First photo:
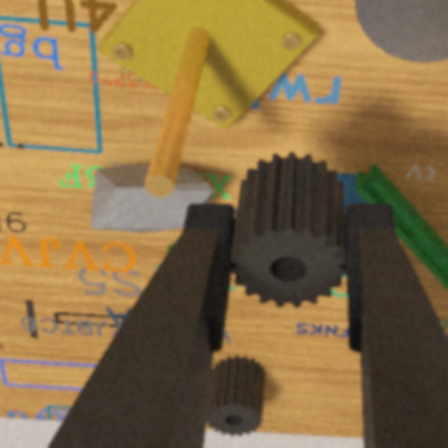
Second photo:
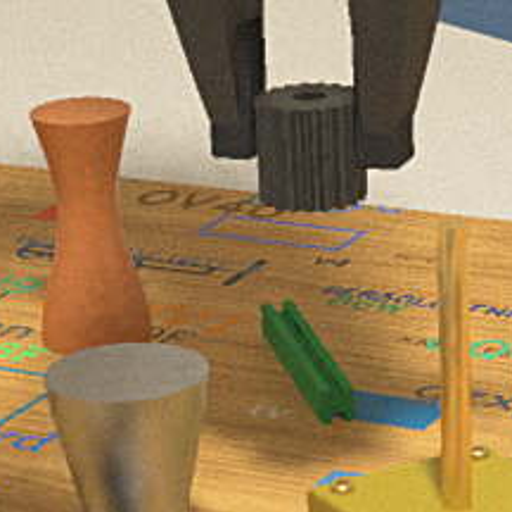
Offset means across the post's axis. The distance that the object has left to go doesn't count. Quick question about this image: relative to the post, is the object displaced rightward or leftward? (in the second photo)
It's displaced leftward.

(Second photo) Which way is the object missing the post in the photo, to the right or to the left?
It's missing it to the left.

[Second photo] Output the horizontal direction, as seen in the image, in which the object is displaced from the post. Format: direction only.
left

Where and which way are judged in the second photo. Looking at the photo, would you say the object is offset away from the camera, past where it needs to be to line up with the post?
Yes
